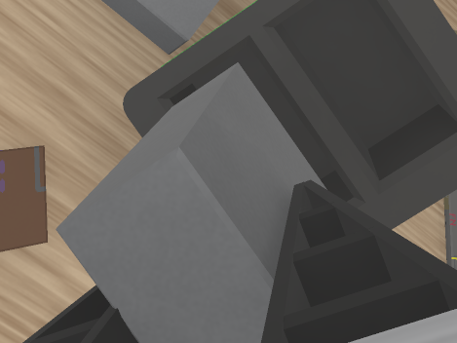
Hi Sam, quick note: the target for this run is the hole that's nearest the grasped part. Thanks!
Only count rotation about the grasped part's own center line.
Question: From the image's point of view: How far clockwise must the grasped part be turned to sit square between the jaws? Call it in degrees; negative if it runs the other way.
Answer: 13.7

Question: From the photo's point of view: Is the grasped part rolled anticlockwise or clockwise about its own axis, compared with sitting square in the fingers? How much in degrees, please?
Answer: anticlockwise, 13.7°

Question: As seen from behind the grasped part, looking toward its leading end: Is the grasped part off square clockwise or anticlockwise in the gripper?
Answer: anticlockwise
